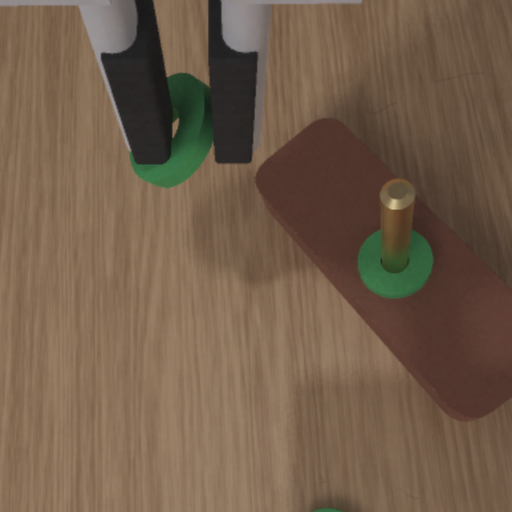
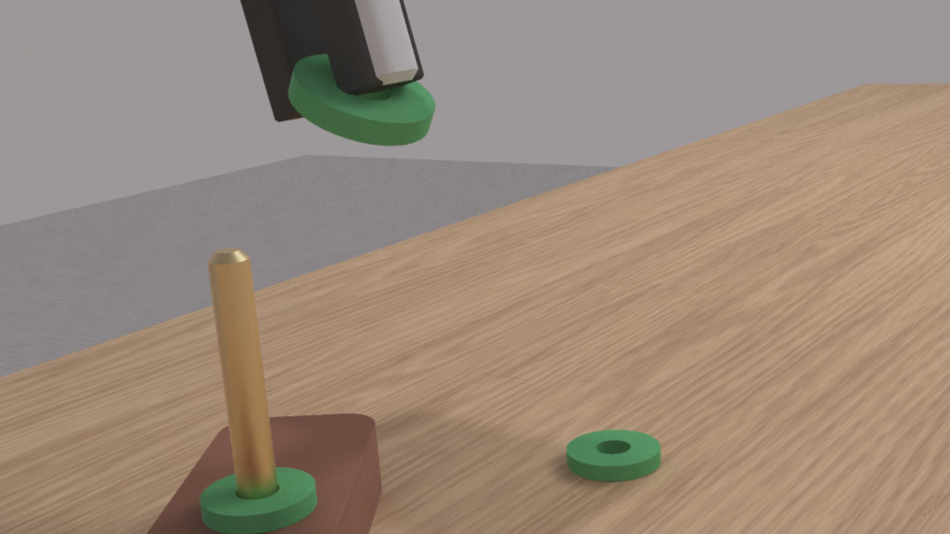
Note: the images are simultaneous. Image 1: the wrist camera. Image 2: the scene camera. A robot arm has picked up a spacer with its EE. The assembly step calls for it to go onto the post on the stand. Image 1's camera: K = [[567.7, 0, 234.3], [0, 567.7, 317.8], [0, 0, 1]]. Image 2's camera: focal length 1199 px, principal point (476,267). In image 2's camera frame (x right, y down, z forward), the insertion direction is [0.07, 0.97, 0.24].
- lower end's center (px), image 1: (179,135)
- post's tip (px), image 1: (397,190)
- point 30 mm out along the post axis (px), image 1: (400,119)
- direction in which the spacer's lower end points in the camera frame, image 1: [0.66, 0.17, 0.73]
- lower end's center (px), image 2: (359,110)
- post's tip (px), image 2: (227,250)
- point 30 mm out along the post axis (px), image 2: (207,94)
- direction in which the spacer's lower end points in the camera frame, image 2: [-0.29, 0.82, 0.49]
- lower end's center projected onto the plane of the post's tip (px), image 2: (375,280)
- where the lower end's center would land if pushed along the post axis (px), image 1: (216,194)

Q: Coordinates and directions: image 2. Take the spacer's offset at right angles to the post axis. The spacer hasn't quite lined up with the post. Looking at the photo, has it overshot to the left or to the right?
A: It has overshot to the right.

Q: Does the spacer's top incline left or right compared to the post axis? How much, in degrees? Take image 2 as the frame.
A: right, 18°

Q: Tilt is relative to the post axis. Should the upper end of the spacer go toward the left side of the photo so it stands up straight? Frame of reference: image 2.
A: Yes

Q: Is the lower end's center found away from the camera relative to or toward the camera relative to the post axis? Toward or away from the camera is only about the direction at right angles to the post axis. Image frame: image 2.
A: toward

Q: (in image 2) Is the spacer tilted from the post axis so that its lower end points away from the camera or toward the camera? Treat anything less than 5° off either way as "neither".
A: away

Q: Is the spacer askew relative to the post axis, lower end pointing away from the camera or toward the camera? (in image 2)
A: away
